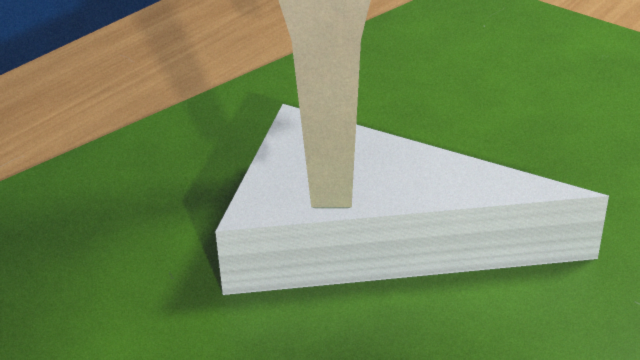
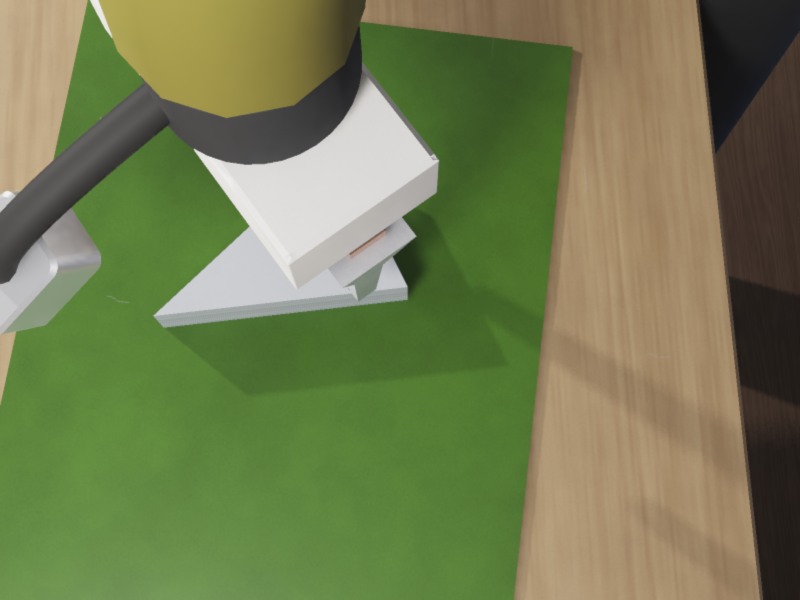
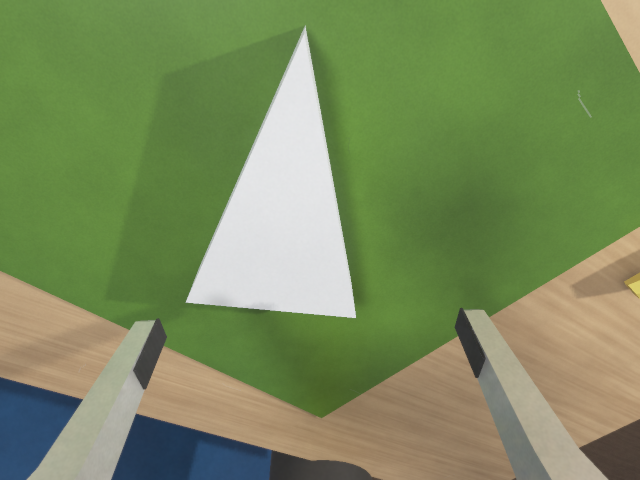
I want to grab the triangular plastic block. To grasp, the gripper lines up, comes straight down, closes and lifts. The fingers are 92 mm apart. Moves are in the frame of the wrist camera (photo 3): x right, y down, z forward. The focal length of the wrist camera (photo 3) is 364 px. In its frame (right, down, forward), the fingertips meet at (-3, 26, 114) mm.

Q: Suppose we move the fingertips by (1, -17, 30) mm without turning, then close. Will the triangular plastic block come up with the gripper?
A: No.

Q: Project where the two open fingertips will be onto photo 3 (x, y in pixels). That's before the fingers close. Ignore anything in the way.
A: (198, 266) and (430, 258)
